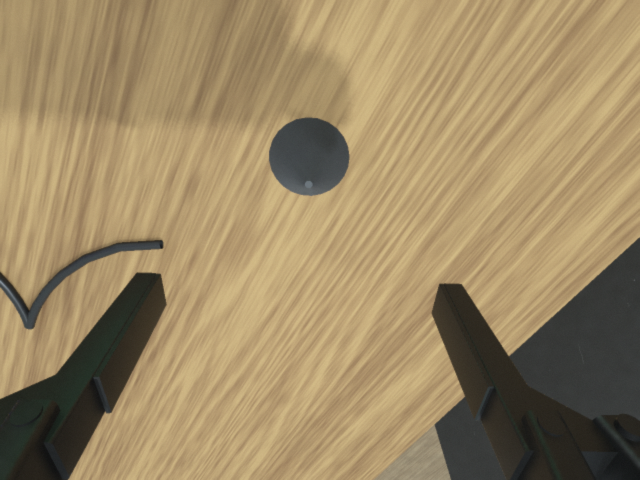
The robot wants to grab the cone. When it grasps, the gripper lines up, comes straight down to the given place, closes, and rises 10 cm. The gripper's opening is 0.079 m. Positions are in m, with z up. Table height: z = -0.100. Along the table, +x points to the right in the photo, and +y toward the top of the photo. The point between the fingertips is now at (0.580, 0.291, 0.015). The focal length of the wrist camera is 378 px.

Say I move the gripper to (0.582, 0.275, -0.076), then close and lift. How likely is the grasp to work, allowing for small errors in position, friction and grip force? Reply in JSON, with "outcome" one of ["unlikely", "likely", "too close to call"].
{"outcome": "unlikely"}

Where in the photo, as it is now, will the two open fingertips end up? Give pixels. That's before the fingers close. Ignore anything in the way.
(234, 204) and (386, 210)

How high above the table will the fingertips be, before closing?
0.024 m
